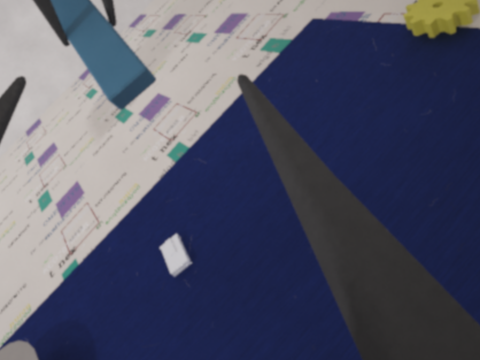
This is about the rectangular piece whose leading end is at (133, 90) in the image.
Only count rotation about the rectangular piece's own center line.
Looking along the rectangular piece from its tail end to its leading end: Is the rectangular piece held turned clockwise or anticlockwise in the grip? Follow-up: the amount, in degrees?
clockwise, 20°
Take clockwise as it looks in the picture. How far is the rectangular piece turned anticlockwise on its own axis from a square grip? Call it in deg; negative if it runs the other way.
+20
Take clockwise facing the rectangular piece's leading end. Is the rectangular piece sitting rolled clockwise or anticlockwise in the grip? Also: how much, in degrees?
anticlockwise, 20°
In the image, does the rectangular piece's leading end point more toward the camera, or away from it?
toward
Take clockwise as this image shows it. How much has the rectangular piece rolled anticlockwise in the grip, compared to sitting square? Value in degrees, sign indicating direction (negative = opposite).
+20
